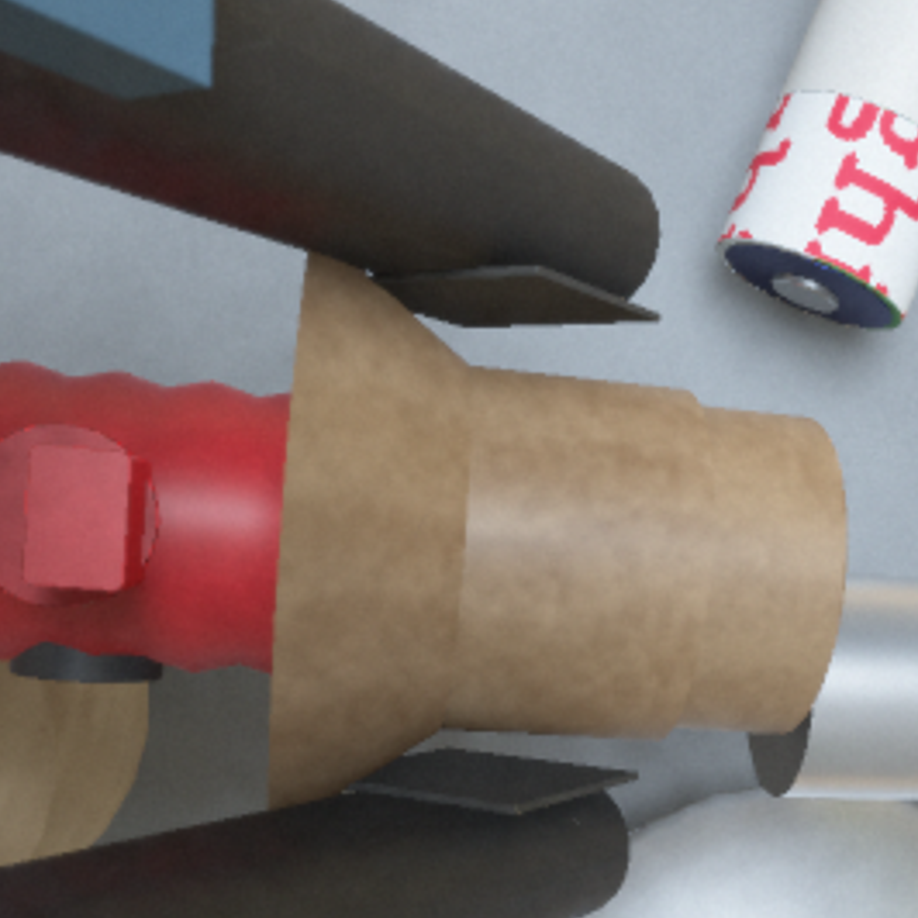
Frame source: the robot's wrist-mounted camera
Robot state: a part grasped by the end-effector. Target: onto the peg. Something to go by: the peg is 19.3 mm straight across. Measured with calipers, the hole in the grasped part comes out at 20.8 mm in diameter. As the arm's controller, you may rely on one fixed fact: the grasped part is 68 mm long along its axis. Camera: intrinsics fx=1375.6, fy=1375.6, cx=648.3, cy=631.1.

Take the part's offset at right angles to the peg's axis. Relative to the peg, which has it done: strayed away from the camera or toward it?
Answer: toward
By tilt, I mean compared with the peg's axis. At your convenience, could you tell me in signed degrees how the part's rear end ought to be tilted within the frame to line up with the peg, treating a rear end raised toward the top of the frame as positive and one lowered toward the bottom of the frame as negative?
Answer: -2°
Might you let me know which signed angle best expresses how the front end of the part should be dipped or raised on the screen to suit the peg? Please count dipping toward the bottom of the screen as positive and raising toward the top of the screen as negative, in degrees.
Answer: -2°
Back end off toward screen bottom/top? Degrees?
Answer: Toward screen top, 2°
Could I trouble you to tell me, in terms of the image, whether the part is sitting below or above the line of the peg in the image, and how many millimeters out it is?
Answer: Above, 9.0 mm
